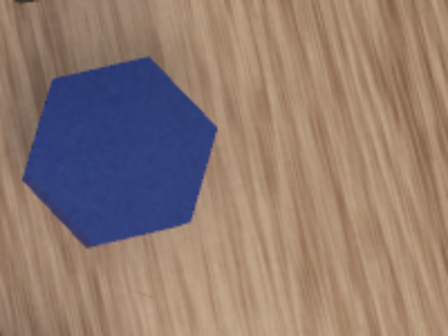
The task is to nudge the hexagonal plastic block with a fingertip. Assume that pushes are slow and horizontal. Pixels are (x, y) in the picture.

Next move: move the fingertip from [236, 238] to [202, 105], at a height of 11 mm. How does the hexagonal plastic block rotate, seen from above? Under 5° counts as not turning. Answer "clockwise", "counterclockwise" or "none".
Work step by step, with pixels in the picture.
In the picture, it goes mostly up.
The center of mass is at [116, 154].
The push's line passes right of the center of mass.
Pushing up, right of the center of mass, turns it counterclockwise.
Answer: counterclockwise
